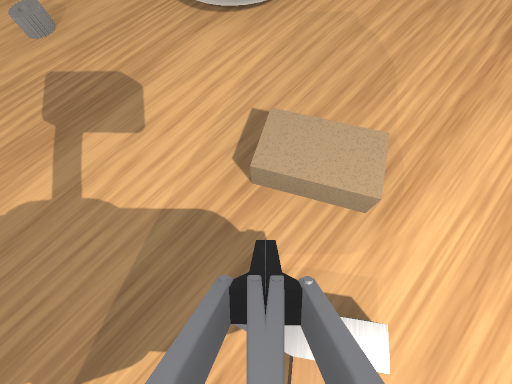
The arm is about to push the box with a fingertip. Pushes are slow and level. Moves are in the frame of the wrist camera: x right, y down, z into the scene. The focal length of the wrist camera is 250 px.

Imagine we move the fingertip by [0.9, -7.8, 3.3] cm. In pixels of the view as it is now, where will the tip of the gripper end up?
[274, 147]

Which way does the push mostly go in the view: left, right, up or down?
up

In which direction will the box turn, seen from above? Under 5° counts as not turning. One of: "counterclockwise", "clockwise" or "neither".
clockwise

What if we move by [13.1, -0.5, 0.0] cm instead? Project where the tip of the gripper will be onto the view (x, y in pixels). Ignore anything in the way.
[459, 246]
